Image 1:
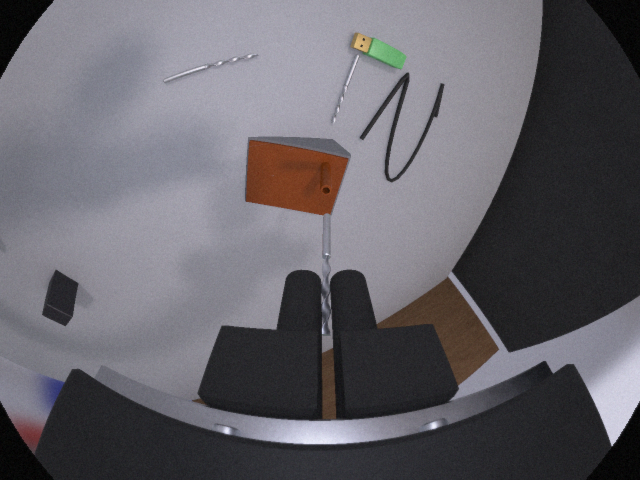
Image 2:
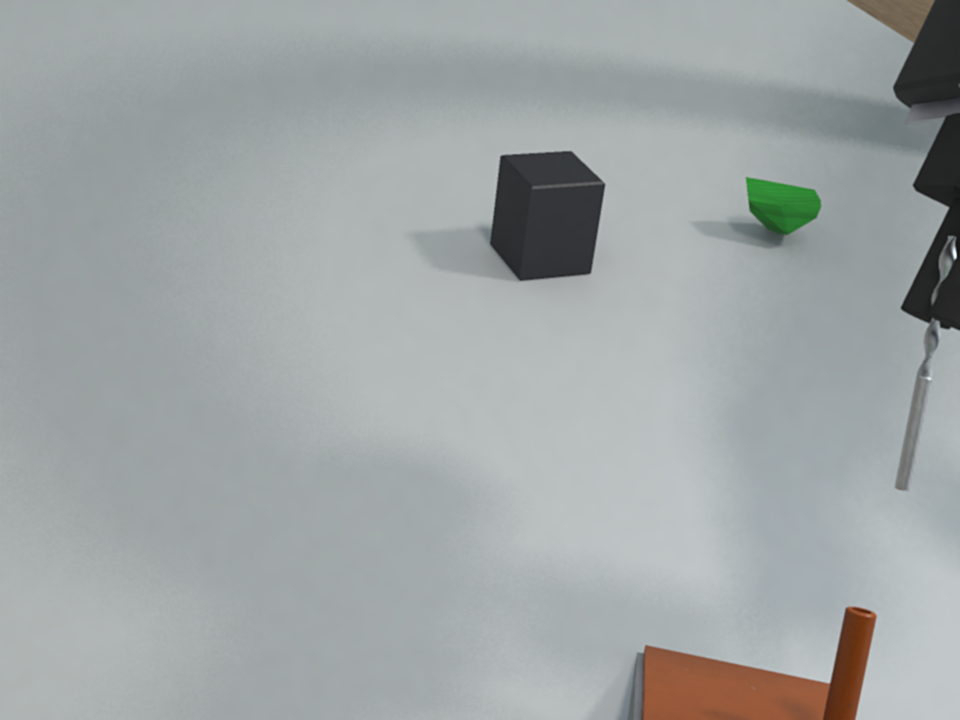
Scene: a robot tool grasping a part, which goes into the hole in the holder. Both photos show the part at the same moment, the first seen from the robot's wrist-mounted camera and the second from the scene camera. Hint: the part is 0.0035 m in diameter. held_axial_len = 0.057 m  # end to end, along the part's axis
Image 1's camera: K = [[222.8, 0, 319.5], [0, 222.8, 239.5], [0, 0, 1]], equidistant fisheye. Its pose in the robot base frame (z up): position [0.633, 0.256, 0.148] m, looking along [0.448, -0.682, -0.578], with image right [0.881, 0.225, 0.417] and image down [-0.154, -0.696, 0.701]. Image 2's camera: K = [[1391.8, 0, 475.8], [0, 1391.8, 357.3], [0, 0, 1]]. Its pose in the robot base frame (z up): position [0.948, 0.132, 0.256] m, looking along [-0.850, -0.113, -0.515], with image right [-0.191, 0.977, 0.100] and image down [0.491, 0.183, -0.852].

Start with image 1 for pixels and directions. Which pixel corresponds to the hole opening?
(326, 190)
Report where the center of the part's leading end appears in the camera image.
(327, 215)
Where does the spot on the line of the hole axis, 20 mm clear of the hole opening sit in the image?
(326, 211)
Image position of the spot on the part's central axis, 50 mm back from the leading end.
(325, 315)
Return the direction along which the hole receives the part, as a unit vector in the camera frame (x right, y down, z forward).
[0.01, -0.70, 0.72]
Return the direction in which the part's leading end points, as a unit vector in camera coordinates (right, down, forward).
[0.03, -0.70, 0.72]
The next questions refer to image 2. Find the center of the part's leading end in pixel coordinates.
(902, 489)
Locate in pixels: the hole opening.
(861, 610)
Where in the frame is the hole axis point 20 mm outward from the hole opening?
(879, 523)
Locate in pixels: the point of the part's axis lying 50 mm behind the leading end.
(946, 266)
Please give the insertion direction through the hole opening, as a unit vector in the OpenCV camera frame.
[-0.17, 0.98, 0.09]
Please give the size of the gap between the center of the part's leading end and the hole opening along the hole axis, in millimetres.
28.2 mm
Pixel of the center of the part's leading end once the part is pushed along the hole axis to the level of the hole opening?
(876, 613)
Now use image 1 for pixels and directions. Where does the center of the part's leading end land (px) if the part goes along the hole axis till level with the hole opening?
(326, 185)
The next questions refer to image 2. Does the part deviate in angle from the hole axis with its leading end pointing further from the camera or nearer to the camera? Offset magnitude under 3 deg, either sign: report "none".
none
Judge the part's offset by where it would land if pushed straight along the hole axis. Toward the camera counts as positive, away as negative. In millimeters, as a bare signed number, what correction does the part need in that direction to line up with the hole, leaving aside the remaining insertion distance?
1.3
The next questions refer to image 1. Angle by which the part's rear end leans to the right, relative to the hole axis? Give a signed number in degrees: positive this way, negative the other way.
-1
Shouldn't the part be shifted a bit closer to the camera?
No
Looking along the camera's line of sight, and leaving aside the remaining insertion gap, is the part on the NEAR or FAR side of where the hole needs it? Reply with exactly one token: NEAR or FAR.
NEAR
